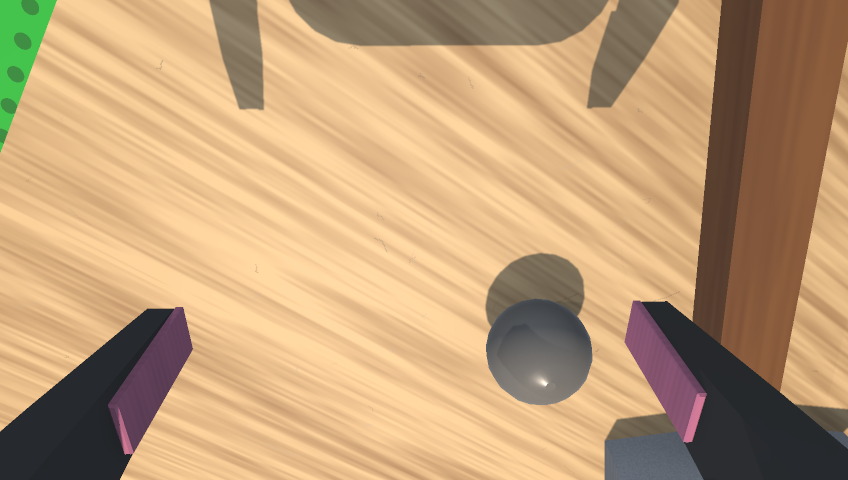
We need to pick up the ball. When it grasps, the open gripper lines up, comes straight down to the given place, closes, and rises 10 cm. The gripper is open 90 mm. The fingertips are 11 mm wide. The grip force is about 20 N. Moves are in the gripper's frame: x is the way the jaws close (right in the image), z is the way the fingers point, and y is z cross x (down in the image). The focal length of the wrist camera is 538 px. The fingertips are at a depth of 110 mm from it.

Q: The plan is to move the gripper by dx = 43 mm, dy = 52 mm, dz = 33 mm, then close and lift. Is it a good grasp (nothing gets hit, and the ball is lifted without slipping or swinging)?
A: No

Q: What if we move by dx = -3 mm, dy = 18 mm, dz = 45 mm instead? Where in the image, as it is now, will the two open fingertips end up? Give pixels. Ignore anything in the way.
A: [245, 288] and [551, 284]
